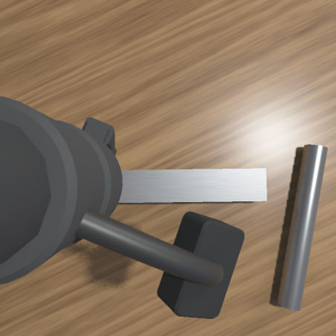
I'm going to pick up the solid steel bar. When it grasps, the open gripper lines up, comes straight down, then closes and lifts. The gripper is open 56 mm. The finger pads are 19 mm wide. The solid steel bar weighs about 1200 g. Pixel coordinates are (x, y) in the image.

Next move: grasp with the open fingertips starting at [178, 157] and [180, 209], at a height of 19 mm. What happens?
It's held firmly, and lifts cleanly.
